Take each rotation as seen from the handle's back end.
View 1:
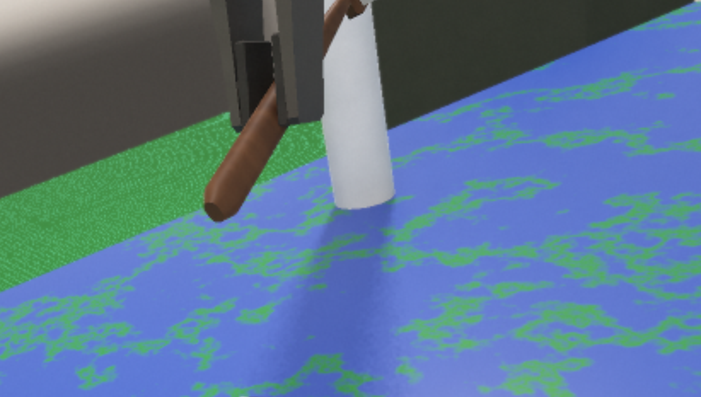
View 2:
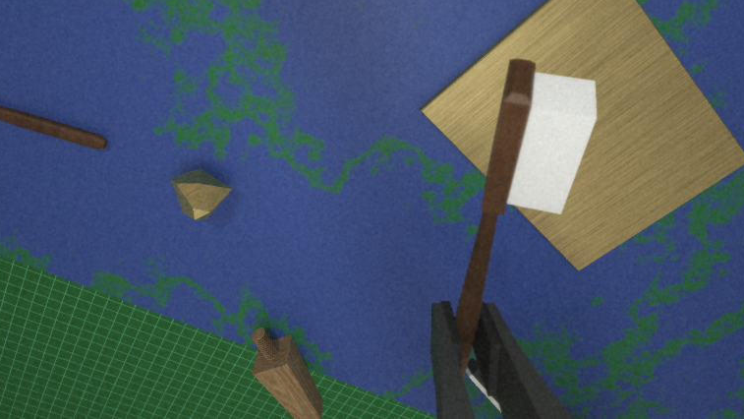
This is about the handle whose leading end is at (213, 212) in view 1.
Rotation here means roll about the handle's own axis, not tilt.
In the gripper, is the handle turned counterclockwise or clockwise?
Clockwise
